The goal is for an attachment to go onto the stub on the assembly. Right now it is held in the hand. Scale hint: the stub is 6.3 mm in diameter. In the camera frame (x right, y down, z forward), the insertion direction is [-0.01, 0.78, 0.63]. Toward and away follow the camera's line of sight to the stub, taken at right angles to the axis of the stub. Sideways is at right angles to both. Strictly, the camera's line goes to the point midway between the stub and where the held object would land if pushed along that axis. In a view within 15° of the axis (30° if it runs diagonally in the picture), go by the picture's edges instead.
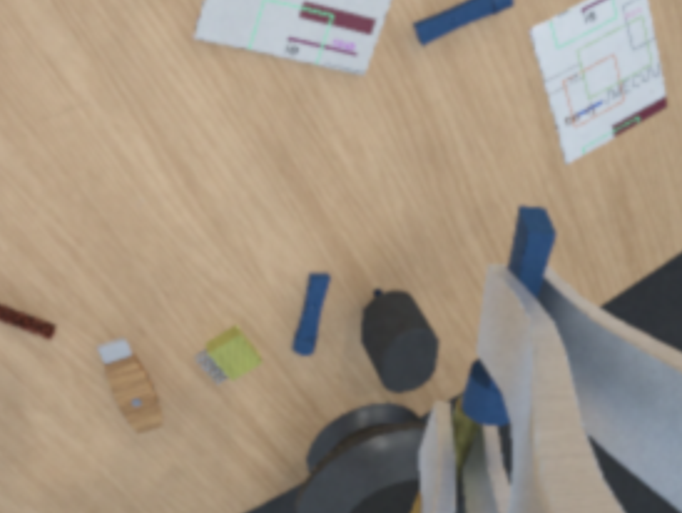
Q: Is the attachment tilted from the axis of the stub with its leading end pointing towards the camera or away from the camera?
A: towards
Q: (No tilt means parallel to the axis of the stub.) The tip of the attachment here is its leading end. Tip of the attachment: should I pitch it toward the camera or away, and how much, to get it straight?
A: Away, 9°
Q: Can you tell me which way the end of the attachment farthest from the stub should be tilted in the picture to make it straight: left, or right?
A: Right
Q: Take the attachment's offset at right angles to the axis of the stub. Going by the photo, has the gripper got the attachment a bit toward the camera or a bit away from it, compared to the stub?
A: A bit toward the camera, 1.7 mm.
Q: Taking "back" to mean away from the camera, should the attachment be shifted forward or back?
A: back
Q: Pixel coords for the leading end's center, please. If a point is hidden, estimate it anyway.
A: [488, 408]
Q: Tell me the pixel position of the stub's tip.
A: [473, 402]
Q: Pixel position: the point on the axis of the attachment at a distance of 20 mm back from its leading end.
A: [510, 326]
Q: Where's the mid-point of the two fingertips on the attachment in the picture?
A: [508, 305]
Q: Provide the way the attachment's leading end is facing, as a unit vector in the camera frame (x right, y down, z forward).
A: [-0.02, 0.87, 0.49]
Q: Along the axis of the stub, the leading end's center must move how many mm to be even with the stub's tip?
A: 1.8 mm
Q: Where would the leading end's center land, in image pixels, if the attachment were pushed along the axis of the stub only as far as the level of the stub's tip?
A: [486, 413]
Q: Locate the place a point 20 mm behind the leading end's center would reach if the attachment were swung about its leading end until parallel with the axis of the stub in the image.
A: [514, 338]
